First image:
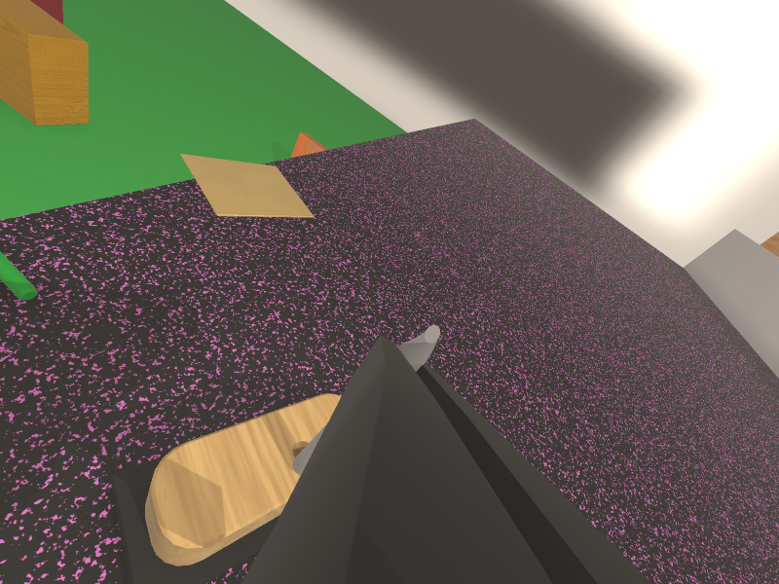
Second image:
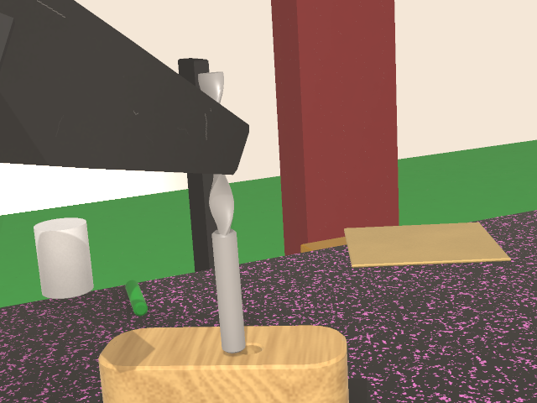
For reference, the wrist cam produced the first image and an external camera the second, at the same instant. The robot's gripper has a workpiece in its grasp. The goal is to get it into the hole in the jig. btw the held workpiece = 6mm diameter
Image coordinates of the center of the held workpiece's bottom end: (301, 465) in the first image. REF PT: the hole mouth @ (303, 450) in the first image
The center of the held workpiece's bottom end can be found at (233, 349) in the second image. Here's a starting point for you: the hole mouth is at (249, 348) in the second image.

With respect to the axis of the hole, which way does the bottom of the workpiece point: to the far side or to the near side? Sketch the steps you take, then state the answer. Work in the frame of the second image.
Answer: Bottom at (233, 349)
50 mm back along its center line: (217, 154)
If it were straight, that would be at (219, 152)
The difference has a component of 1.4 px to the near side
At about 0.7 px/mm, that's 1.4 / 0.7 = 2.0 mm
Its upper end leans asin(2.0 / 50) = 2° that way, so its bottom points to the far side
So: Far side
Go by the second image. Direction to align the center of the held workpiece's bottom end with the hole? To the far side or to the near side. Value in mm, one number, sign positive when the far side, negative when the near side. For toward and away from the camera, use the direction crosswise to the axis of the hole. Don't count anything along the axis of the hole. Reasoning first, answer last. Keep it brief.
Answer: The second image: bottom at (233, 349), hole at (249, 348)
The first image: bottom at (301, 465), hole at (303, 450)
Let g be the gap along the axis, d the offset away from the second image's camera, and s the offset to the right in the second image
s ≈ -3.9 mm
In the second image it looks 0.2 mm out along the axis: 0.92 g + 0.4 d = 0.2
In the first image it looks 2.3 mm across the axis (right is positive): -0.96 d + 0.26 s = 2.3
Solving: g = 1.7 mm, d = -3.5 mm
So: 3.5
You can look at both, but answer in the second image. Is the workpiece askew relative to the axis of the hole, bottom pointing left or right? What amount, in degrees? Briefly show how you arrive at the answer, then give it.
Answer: Bottom at (233, 349)
50 mm back along its center line: (217, 154)
If it were straight, that would be at (219, 152)
The difference has a component of 2.4 px left
At about 4.24 px/mm, that's 2.4 / 4.24 = 0.6 mm
Its upper end leans asin(0.6 / 50) = 1° that way, so its bottom points right
So: Right, 1°
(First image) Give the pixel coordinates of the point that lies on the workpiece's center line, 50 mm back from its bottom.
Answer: (382, 384)
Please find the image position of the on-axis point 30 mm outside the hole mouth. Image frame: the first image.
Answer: (342, 403)
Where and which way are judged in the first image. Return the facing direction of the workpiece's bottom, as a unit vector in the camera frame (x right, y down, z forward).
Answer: [-0.50, 0.64, 0.59]
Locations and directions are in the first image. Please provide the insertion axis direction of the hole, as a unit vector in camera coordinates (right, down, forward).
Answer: [-0.48, 0.67, 0.57]
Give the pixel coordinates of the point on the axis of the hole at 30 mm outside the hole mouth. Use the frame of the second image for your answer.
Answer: (241, 235)
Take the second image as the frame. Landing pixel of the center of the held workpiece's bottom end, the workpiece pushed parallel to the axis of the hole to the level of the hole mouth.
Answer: (234, 355)
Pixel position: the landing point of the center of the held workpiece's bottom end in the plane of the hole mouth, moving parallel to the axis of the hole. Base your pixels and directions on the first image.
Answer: (299, 467)
